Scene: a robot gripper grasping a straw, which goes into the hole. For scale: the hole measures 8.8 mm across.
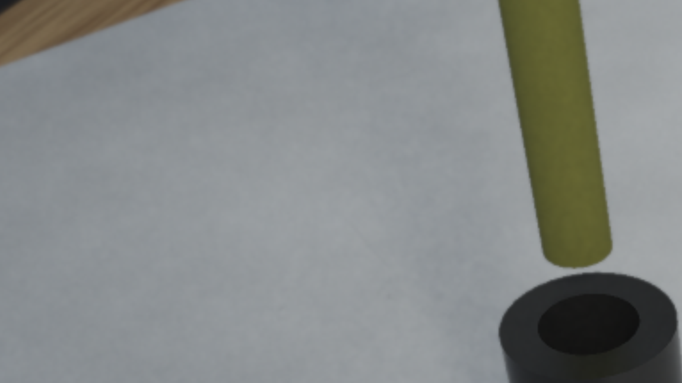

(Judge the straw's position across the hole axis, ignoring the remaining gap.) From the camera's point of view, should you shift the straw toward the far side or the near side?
The near side
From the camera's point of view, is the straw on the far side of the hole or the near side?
The far side
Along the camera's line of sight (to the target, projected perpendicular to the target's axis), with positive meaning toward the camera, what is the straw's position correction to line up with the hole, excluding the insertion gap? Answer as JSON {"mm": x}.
{"mm": 4.7}
